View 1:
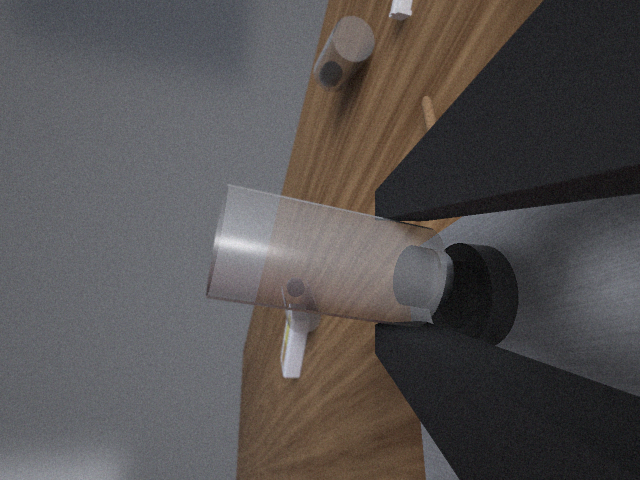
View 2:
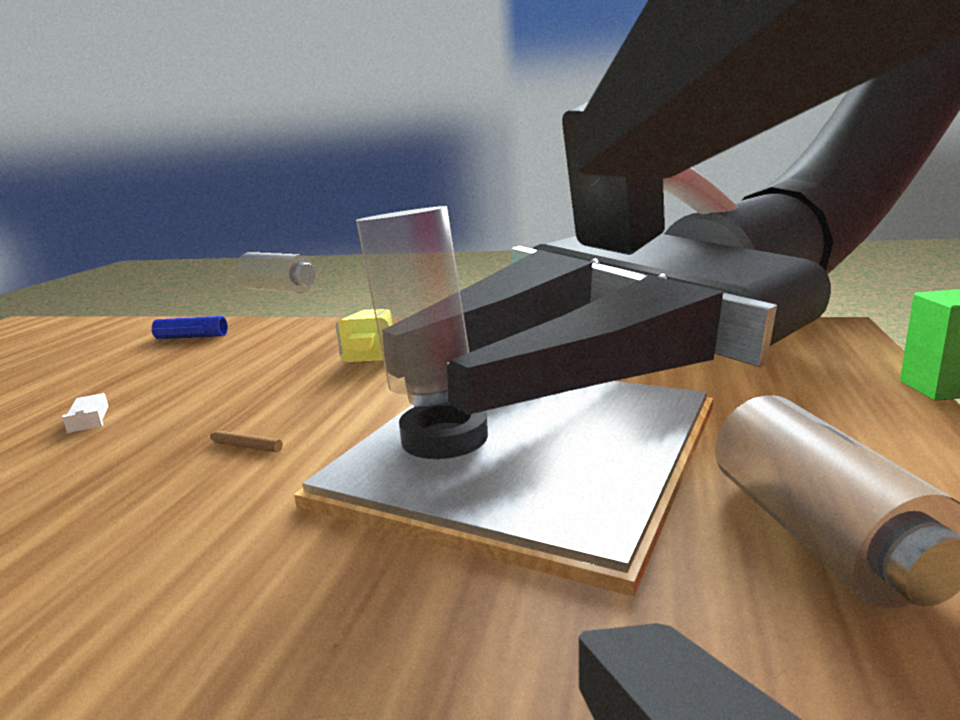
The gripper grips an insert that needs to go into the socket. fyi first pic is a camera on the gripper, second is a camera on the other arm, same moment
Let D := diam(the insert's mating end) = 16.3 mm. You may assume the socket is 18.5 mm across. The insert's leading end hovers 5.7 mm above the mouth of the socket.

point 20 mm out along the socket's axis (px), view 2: (436, 359)
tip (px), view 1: (438, 280)
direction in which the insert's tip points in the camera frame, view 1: [0.96, 0.18, 0.23]
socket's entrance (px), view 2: (442, 417)
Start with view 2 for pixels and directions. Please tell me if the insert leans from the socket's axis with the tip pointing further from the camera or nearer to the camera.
nearer
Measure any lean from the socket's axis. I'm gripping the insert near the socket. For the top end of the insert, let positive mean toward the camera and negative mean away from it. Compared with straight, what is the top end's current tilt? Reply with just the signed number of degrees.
-4
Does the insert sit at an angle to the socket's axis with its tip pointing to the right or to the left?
right
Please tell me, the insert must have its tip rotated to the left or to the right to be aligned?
To the left.
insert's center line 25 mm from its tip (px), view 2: (420, 324)
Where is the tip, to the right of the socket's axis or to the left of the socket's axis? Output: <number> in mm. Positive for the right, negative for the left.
-2.2
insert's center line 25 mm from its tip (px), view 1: (352, 265)
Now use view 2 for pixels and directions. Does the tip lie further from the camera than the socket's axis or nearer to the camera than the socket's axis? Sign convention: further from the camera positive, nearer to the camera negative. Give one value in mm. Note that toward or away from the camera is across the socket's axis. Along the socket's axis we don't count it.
2.6
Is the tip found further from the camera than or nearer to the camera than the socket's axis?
further
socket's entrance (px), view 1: (455, 294)
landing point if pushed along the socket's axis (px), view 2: (435, 414)
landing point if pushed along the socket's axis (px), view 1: (456, 281)
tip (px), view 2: (433, 398)
